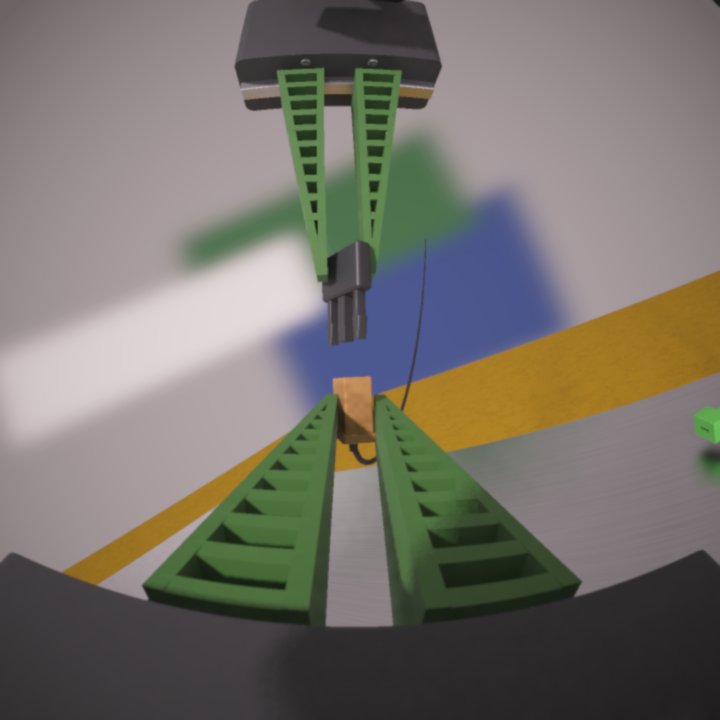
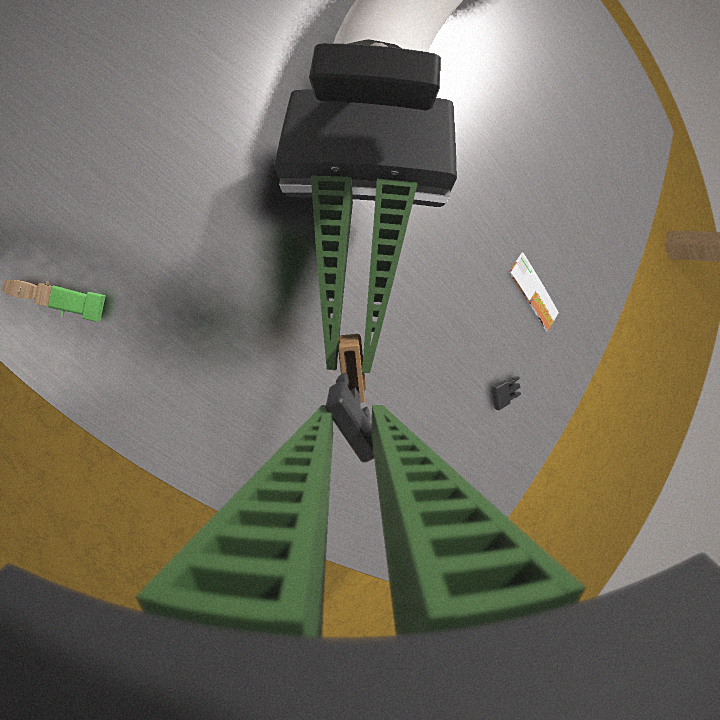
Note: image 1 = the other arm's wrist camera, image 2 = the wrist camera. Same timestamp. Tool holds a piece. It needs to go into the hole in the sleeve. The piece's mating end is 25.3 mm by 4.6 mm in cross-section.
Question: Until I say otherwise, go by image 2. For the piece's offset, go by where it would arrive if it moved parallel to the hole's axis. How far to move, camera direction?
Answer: 4.7 mm toward the camera.
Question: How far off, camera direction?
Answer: 4.7 mm too far from the camera.
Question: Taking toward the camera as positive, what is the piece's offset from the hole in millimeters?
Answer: -4.7 mm
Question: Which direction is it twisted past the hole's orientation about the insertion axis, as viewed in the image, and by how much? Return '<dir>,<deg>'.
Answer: counterclockwise,24
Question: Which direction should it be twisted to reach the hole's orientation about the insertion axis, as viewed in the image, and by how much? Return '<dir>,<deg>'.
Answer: clockwise,24
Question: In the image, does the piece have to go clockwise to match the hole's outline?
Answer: Yes.
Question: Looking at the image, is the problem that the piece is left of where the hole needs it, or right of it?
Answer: It's right of it.
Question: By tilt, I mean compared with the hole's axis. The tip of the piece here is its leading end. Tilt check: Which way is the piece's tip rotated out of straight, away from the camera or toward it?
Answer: The tip is rotated 2° toward the camera.
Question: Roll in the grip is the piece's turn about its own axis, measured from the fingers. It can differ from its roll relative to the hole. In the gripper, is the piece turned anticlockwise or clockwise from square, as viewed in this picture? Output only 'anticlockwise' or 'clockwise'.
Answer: anticlockwise
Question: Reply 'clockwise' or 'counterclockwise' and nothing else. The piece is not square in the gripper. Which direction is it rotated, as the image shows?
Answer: counterclockwise
